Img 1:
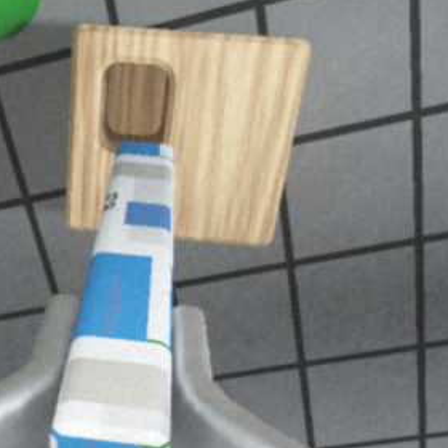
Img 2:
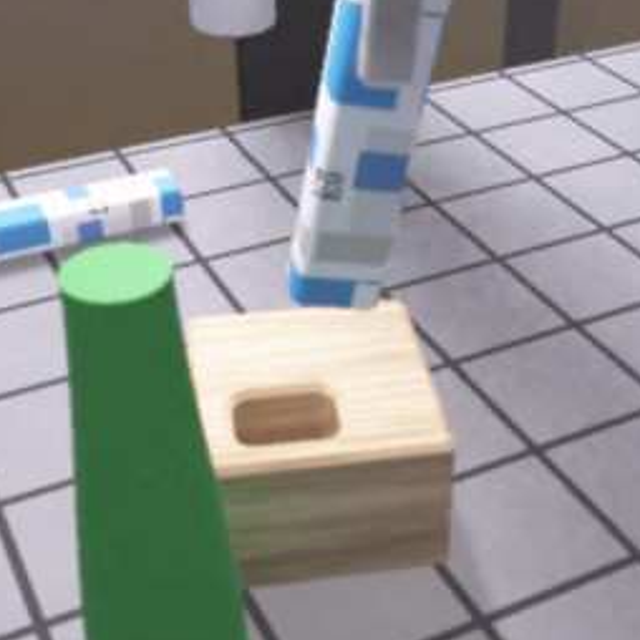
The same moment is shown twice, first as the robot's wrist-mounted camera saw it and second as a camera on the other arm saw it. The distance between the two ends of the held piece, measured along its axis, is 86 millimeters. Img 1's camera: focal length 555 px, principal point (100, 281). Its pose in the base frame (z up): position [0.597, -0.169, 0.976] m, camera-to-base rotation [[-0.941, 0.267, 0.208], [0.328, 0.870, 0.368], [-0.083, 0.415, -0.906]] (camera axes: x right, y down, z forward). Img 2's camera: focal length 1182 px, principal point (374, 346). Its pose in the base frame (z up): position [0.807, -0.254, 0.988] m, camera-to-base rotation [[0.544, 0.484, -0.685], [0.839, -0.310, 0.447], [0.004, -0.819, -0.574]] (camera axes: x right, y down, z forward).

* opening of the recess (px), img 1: (133, 111)
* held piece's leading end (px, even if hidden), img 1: (142, 180)
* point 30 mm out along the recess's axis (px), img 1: (129, 128)
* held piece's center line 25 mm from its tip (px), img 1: (136, 231)
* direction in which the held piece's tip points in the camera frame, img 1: [0.11, -0.58, 0.81]
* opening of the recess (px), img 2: (285, 413)
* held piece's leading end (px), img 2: (331, 294)
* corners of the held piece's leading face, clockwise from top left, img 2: (289, 277), (364, 283), (373, 311), (295, 306)
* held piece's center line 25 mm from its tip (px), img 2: (351, 199)
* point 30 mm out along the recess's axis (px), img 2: (280, 309)
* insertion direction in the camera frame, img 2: [0.00, 0.82, 0.57]
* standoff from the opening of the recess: 0.0299 m
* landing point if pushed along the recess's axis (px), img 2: (333, 397)
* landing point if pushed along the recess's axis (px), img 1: (143, 155)
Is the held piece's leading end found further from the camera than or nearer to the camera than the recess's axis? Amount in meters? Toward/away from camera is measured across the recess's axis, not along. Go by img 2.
0.0056 m further
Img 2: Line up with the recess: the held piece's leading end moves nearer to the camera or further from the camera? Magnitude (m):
0.0056 m nearer
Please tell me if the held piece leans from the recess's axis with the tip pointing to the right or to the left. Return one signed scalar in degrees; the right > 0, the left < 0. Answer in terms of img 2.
-11.1
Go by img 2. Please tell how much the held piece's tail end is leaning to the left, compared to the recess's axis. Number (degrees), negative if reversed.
-11.1
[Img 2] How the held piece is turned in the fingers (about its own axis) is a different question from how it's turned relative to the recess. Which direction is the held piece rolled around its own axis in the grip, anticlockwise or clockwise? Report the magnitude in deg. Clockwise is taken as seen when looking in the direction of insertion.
0.1° anticlockwise
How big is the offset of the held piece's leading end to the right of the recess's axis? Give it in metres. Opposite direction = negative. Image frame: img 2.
+0.0117
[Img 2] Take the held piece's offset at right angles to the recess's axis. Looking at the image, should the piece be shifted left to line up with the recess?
Yes
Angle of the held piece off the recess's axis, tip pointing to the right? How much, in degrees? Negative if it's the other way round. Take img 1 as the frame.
+1.8
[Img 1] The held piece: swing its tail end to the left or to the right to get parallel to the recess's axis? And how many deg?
1.8° right
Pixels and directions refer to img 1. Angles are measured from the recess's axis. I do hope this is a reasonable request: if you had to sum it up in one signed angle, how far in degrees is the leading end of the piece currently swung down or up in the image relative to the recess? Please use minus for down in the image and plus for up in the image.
+10.9°
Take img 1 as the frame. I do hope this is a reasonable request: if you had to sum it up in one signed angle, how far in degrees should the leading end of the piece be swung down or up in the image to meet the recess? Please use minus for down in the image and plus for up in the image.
-10.9°
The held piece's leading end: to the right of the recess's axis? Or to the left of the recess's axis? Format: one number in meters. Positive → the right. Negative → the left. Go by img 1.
+0.0035
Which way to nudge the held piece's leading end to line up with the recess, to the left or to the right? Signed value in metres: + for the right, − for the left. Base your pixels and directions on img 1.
-0.0035
